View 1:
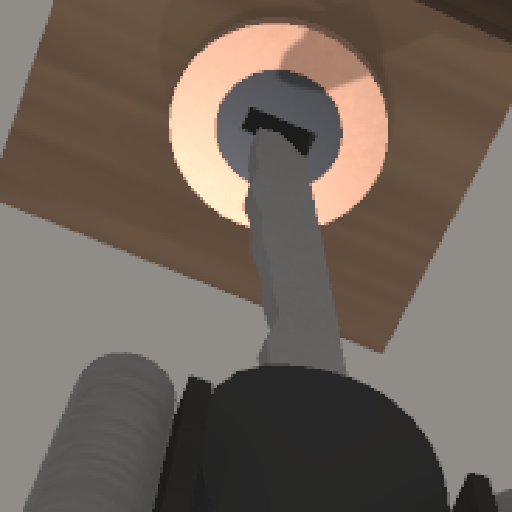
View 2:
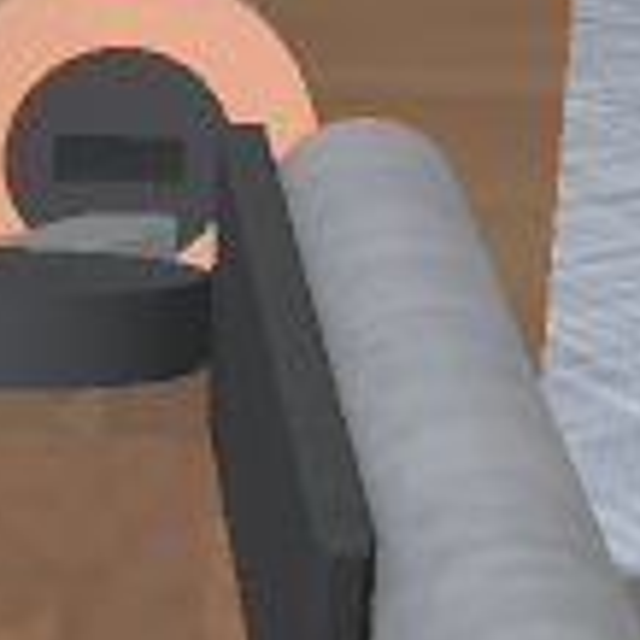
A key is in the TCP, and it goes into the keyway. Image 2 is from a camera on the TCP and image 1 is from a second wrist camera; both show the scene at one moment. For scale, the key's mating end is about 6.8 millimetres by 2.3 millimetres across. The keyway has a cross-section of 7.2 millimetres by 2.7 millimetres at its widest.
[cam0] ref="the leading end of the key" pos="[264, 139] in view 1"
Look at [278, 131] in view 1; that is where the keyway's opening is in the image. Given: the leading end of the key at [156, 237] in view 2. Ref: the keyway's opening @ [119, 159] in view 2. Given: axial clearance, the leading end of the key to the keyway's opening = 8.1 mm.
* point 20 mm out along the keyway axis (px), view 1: [261, 209]
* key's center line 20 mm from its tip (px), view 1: [288, 291]
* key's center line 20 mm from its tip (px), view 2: [68, 267]
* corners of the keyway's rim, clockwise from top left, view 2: [54, 134], [186, 137], [183, 184], [52, 180]
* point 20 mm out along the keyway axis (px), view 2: [148, 283]
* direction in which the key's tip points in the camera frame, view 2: [0.24, 0.05, 0.97]
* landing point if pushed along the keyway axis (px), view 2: [144, 189]
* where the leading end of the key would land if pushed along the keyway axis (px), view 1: [271, 111]
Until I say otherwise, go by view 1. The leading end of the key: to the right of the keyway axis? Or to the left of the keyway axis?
left
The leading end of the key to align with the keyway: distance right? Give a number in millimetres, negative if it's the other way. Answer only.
1.2
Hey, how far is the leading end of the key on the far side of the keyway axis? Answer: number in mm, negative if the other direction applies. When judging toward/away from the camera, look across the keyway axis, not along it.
-1.9
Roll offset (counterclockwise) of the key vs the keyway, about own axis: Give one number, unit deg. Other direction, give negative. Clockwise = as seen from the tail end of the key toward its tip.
2
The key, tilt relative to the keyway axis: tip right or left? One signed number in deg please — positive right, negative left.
-14
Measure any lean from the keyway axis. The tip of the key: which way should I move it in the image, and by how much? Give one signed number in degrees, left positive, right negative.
-14°
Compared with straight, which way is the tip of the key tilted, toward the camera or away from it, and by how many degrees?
Toward the camera, 17°
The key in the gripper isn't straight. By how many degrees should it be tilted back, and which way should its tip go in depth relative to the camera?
17°, tip away from the camera
